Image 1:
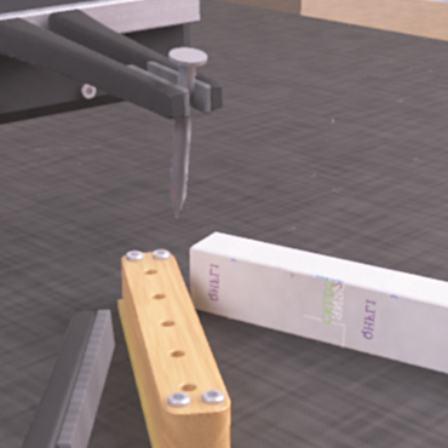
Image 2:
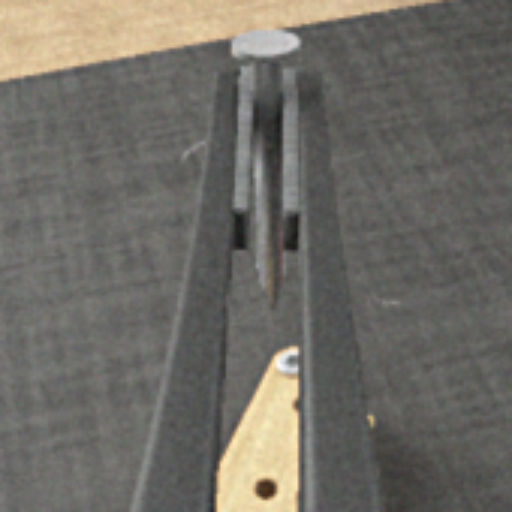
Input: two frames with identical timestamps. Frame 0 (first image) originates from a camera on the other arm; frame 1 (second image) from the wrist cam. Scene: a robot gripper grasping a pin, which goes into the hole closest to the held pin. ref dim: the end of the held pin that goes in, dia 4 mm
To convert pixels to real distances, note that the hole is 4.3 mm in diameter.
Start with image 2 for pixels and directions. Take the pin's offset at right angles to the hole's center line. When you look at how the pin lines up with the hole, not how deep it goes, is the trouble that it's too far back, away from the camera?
Yes
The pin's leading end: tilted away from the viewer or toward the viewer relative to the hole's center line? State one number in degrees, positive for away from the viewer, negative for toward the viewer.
-10
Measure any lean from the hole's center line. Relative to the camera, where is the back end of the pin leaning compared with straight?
Away from the camera
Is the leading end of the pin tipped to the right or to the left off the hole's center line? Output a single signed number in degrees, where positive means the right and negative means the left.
-1
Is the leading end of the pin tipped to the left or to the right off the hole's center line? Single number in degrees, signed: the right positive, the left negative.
-1
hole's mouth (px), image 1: (176, 353)
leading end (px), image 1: (175, 217)
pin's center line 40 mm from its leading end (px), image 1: (187, 65)
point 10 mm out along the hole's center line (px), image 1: (176, 321)
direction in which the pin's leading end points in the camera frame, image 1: [-0.08, 0.77, 0.63]
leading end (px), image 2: (272, 308)
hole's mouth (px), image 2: (266, 488)
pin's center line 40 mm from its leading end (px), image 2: (266, 59)
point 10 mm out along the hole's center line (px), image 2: (264, 454)
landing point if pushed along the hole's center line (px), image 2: (278, 471)
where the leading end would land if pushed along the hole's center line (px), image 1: (176, 360)
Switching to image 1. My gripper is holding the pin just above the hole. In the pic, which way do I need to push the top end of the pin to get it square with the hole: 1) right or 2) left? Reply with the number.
2
